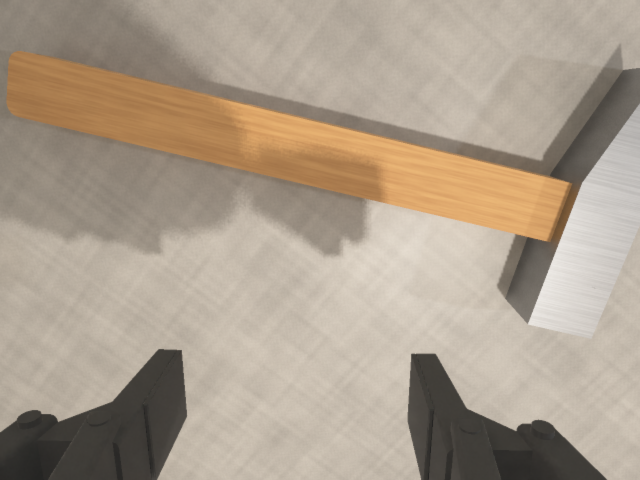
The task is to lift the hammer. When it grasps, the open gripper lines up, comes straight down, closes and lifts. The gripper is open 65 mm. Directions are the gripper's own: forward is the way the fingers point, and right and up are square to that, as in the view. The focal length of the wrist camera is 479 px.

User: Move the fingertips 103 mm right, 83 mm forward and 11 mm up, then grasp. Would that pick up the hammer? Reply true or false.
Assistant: true

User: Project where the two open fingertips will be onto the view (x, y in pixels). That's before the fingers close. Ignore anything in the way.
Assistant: (468, 263) and (616, 265)

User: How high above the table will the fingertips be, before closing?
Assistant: 8 mm
